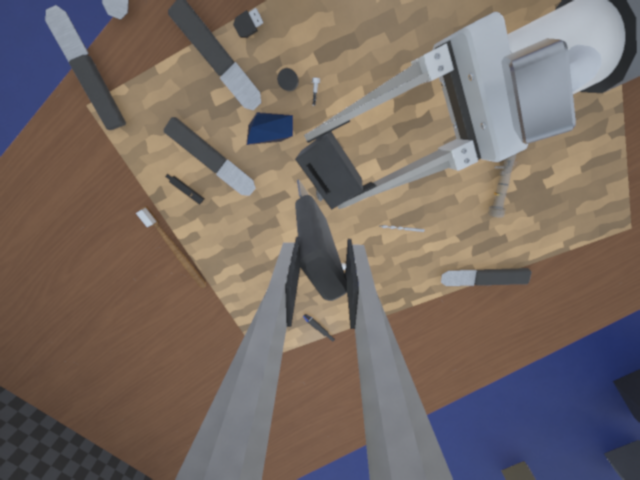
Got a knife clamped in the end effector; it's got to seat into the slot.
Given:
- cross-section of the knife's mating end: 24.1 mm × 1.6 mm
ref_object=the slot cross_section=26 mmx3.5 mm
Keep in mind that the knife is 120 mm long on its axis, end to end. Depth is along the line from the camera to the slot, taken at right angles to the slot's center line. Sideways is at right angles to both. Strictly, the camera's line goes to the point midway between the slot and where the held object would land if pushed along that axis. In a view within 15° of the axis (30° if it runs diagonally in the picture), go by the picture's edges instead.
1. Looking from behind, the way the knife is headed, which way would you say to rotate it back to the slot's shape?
Counterclockwise.
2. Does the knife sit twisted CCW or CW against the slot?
It sits twisted 5° CW.
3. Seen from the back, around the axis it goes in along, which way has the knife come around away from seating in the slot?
Clockwise
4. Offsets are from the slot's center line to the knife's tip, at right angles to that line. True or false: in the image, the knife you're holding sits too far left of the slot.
True
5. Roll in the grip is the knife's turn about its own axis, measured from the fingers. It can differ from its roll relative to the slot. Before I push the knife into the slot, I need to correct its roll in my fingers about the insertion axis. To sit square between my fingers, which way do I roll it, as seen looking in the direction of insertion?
Clockwise
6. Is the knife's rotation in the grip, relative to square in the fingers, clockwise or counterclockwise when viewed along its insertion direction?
Counterclockwise
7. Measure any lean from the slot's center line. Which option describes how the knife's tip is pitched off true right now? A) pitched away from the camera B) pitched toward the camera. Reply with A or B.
A
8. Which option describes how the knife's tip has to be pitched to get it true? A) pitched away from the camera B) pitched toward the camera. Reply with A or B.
B
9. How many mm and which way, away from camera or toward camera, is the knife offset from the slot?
9 mm away from the camera.
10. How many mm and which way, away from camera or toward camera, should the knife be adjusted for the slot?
9 mm toward the camera.
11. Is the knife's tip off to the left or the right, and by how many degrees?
The left, 9°
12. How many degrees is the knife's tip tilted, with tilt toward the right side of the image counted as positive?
-9°
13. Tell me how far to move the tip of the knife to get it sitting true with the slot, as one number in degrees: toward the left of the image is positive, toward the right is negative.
-9°
